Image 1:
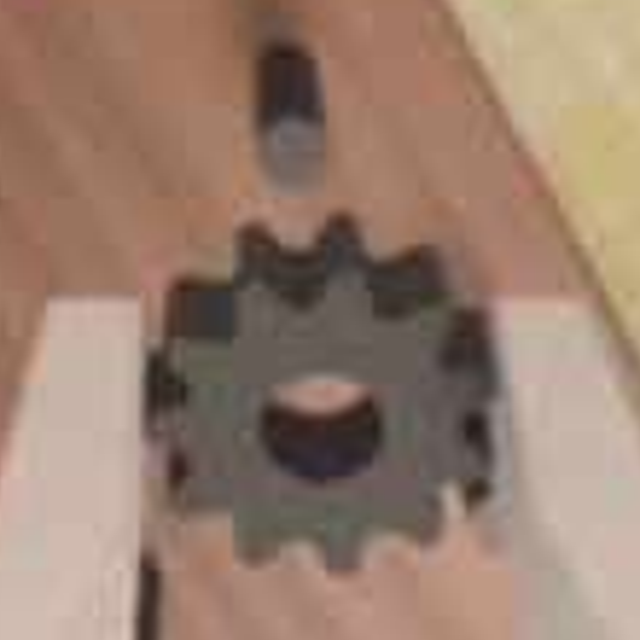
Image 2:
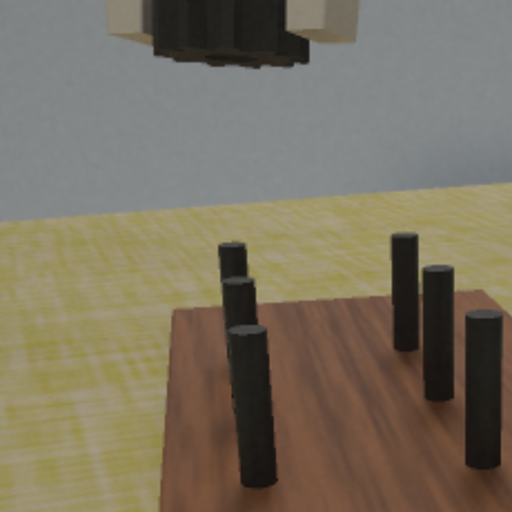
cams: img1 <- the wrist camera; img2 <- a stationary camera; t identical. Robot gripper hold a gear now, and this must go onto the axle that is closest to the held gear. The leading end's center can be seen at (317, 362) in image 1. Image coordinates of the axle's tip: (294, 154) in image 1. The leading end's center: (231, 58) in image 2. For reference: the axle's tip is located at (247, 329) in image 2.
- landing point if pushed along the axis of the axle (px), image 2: (252, 326)
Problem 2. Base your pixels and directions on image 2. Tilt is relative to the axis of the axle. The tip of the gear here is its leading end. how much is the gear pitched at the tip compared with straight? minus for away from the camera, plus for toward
+8°
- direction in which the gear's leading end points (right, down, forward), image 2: [-0.04, 0.96, 0.27]
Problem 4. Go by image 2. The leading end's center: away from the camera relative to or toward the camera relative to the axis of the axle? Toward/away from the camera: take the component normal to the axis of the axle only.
away
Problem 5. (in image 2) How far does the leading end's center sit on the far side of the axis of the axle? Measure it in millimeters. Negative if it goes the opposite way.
+2.1
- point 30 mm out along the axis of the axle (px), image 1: (307, 264)
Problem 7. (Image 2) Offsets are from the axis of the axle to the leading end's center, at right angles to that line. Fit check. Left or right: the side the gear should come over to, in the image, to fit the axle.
Left
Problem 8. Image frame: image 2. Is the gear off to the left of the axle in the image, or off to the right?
It's off to the right.
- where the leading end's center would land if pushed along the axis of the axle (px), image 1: (295, 177)
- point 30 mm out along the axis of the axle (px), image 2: (233, 154)
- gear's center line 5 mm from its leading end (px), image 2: (231, 25)
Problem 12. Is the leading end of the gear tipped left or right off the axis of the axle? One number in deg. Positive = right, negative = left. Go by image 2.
-5
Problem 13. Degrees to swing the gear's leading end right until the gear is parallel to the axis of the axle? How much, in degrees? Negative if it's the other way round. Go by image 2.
+5
